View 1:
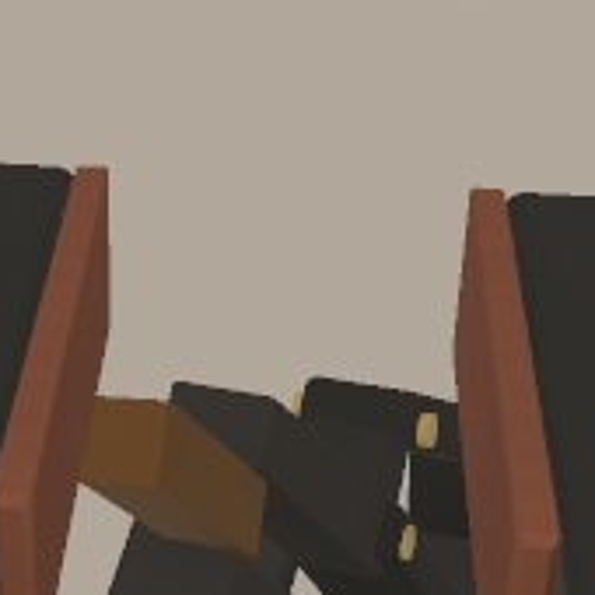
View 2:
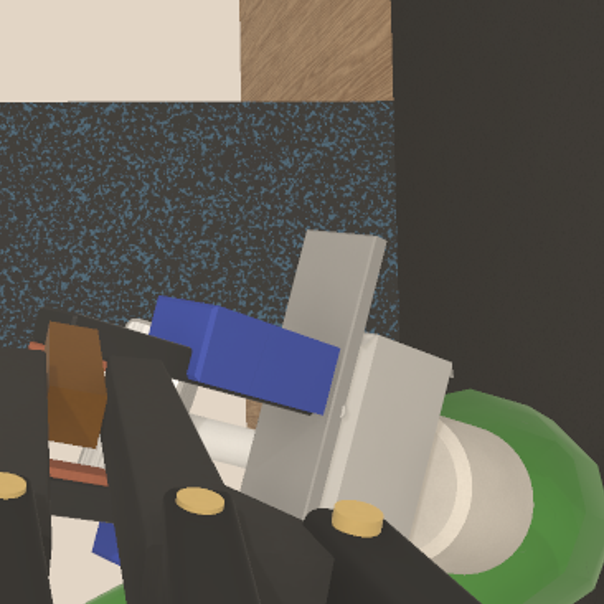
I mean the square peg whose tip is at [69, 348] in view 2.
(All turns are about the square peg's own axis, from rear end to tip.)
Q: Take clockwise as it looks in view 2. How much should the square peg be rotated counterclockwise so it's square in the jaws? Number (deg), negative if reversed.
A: 6

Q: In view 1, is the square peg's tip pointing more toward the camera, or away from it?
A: Toward

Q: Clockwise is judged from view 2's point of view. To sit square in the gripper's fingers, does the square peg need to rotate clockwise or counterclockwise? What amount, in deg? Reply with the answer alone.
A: Counterclockwise, 6°
